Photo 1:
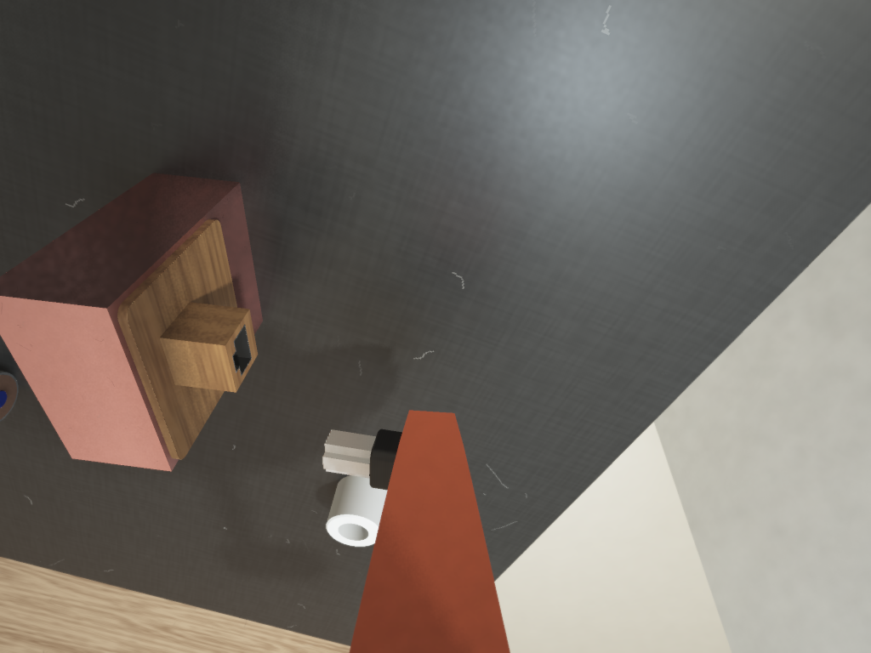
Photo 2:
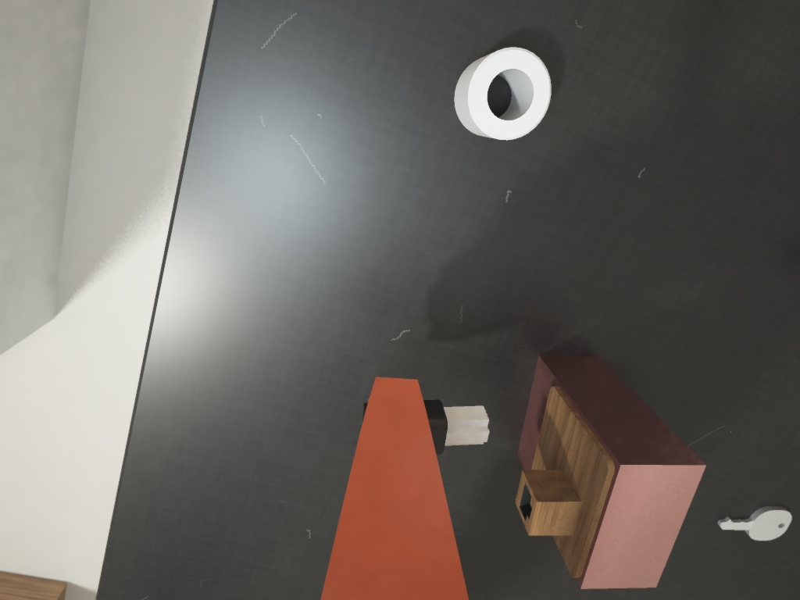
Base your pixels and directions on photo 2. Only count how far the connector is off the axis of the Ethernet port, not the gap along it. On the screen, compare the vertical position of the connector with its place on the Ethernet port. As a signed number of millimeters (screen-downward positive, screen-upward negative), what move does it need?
+27 mm

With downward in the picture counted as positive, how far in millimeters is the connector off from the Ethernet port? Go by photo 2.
-27 mm

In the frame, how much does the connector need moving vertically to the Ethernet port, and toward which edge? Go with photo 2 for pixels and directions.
27 mm, toward the bottom edge

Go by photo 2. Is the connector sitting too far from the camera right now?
No

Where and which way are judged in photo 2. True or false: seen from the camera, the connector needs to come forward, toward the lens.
False

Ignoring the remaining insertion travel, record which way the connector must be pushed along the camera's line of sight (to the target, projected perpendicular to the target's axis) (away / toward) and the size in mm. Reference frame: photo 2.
Away, 26 mm

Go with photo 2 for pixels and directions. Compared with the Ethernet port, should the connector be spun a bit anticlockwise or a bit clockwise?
anticlockwise

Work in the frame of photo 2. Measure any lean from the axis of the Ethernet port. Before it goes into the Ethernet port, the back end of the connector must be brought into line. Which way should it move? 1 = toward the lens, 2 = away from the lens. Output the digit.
2

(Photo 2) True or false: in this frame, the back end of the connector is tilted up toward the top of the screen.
False

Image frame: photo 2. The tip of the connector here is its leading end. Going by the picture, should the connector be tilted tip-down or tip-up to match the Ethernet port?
tip-down

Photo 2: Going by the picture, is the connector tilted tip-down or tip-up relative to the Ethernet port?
tip-up
